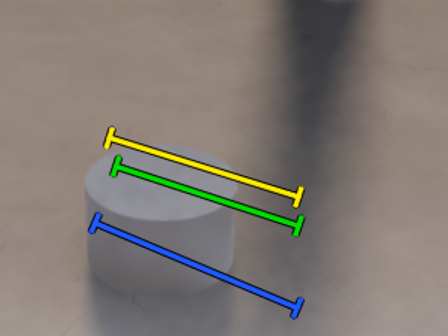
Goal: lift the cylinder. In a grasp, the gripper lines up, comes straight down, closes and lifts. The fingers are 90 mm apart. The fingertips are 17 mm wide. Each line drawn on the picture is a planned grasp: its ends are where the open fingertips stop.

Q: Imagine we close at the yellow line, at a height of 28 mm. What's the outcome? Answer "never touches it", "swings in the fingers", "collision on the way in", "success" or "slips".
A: slips
